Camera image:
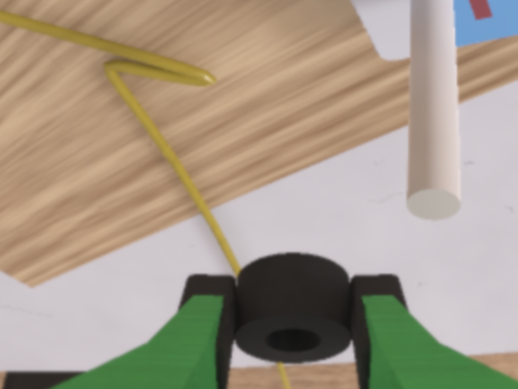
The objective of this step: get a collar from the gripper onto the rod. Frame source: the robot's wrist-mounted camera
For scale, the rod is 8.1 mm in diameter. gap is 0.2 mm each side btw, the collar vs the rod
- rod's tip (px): [433, 205]
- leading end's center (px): [293, 280]
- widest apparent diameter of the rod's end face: 54 px
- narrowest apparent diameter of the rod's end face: 31 px
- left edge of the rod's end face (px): [406, 203]
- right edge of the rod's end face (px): [460, 207]
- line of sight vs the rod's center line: 55°
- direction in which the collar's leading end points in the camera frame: [0.00, -0.84, 0.54]
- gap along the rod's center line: 7.6 mm
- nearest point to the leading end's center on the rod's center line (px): [433, 248]
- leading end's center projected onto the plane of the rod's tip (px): [298, 240]
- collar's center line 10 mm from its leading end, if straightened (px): [285, 338]
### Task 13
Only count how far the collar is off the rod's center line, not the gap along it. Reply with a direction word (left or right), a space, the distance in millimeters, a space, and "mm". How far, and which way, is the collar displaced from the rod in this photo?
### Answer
left 20.6 mm
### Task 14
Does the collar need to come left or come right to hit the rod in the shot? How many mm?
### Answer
Right, 20.6 mm
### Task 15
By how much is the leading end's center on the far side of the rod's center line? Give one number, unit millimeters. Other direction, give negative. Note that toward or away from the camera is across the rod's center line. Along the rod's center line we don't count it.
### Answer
12.5
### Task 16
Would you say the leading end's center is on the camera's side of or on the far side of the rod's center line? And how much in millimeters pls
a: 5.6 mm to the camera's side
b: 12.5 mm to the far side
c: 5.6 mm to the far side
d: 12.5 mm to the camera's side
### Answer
b
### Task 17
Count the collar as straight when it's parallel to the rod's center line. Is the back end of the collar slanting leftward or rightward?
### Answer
It slants rightward.
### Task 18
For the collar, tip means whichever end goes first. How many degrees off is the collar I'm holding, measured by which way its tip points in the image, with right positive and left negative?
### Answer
-6°
